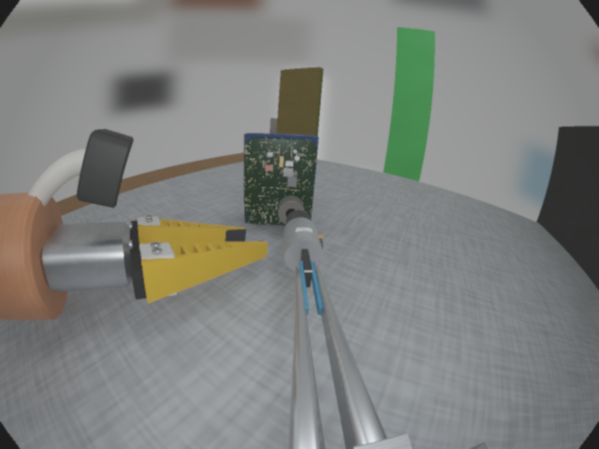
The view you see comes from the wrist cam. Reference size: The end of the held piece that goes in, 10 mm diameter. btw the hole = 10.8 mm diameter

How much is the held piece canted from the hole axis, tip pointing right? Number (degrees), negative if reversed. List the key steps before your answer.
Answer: Tip at (297, 214)
50 mm back along its center line: (301, 242)
If it were straight, that would be at (301, 242)
The difference has a component of 0.0 px right
At about 1.39 px/mm, that's 0.0 / 1.39 = 0.0 mm
Its rear end leans asin(0.0 / 50) = 0° that way
=> 0
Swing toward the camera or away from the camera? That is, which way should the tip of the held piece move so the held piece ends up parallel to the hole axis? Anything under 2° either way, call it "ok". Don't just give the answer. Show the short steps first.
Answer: Tip at (297, 214)
50 mm back along its center line: (301, 242)
If it were straight, that would be at (301, 242)
The difference has a component of 0.0 px away from the camera
At about 1.19 px/mm, that's 0.0 / 1.19 = 0.0 mm
Its rear end leans asin(0.0 / 50) = 0° that way
=> ok
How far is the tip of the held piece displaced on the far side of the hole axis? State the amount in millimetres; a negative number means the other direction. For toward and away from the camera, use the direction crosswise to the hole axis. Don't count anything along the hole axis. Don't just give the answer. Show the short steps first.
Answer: Tip at (297, 214), hole at (291, 213)
Gap along the axis ≈ 1.8 mm
Pushed straight in, it lands at (297, 213)
Its miss has a component of 0.7 px away from the camera
Scale that way ≈ 0.99 px/mm
Offset = 0.7 / 0.99 = 0.7 mm
=> 0.7
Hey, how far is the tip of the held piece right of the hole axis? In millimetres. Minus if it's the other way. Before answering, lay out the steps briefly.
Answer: Tip at (297, 214), hole at (291, 213)
Gap along the axis ≈ 1.8 mm
Pushed straight in, it lands at (297, 213)
Its miss has a component of 5.6 px right
Scale that way ≈ 1.08 px/mm
Offset = 5.6 / 1.08 = 5.2 mm
=> 5.2
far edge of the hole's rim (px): (292, 219)
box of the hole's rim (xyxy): [285, 208, 297, 219]
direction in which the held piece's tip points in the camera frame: [-0.07, -0.44, 0.90]
